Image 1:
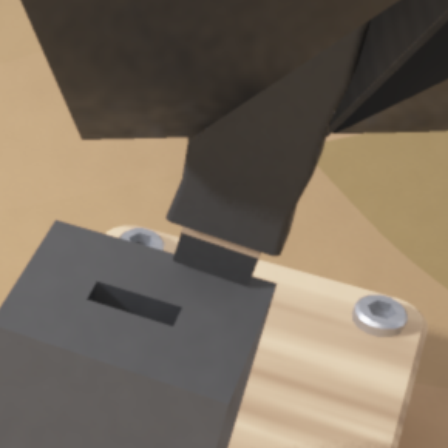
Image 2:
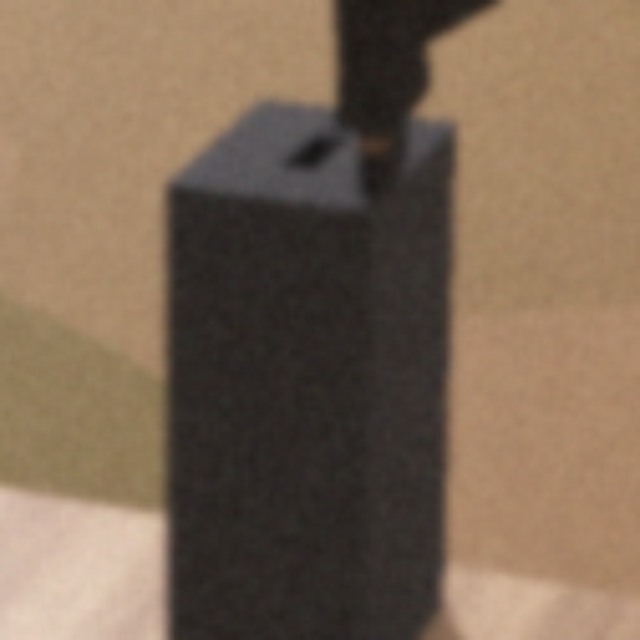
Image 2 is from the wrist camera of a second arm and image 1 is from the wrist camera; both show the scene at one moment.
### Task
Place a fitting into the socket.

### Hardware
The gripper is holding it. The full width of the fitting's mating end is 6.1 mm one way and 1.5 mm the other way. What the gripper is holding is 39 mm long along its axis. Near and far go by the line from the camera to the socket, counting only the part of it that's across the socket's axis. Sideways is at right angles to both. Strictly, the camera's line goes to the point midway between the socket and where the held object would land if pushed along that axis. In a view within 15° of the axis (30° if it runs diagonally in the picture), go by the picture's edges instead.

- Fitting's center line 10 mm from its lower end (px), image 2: (383, 33)
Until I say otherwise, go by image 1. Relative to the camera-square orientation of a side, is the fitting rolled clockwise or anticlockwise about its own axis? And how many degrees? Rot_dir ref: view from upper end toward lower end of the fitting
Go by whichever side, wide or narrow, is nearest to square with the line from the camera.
4 degrees clockwise
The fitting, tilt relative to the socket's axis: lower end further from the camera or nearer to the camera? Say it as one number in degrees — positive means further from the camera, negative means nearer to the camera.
1
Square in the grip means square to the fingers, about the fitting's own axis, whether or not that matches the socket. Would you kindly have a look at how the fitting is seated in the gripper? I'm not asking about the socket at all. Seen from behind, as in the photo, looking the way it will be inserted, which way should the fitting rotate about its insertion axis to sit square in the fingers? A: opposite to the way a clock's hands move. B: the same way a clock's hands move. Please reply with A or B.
A
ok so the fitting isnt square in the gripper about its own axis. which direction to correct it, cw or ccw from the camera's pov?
ccw
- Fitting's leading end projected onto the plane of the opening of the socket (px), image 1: (211, 271)
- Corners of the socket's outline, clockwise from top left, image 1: (96, 281), (182, 307), (173, 326), (86, 299)
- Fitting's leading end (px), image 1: (212, 268)
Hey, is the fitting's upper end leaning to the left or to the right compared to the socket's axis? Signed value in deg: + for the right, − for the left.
4
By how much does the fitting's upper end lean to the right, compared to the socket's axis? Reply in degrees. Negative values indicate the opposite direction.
4
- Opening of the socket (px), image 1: (134, 303)
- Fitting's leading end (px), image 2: (383, 179)
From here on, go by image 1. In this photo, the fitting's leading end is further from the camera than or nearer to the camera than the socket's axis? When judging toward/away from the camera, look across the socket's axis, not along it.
Further
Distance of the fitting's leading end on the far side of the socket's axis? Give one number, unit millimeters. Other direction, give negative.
5.3
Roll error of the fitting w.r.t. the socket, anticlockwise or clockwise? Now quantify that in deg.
0 degrees
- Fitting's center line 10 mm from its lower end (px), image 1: (245, 172)
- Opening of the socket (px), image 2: (314, 152)
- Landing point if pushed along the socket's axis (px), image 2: (383, 184)
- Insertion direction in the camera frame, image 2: [0.01, 0.95, 0.30]
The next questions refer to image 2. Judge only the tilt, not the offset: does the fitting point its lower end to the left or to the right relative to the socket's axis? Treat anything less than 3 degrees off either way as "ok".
ok
